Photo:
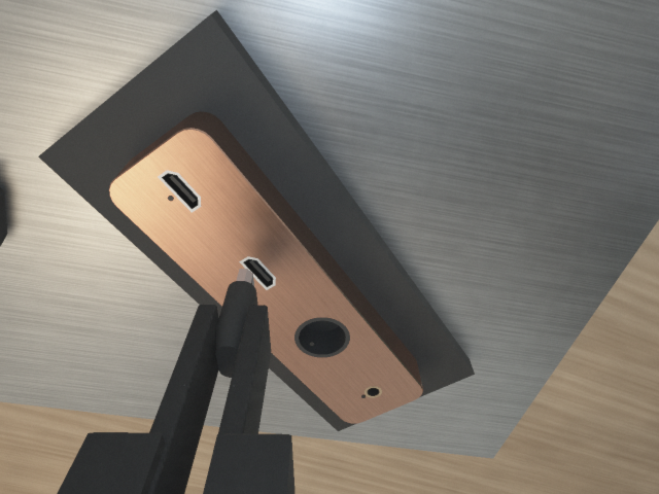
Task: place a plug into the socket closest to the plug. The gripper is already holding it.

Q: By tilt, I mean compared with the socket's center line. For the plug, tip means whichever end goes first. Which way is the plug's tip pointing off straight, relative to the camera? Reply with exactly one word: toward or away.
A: toward
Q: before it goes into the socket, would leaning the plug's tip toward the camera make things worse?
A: yes
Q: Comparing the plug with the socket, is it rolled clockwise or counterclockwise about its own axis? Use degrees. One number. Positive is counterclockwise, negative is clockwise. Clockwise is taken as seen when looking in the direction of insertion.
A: -34
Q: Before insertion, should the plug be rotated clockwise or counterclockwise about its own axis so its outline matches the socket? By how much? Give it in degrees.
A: counterclockwise, 34°
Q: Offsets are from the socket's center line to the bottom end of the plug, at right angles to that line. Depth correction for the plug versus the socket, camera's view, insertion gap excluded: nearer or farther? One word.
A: farther
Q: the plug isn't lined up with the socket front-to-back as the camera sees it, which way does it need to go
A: back, away from the camera
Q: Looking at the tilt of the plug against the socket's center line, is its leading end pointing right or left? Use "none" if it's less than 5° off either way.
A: none
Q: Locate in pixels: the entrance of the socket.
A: (260, 272)
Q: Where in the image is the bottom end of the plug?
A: (248, 283)
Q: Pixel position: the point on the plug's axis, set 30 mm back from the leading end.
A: (232, 348)
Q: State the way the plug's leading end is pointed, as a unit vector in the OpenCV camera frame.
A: [0.01, -0.59, 0.81]
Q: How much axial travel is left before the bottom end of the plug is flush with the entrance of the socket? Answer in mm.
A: 10.1 mm
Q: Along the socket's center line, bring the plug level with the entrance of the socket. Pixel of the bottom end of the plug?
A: (251, 266)
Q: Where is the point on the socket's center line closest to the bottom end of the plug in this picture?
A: (256, 289)
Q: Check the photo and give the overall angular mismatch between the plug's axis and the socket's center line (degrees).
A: 3°
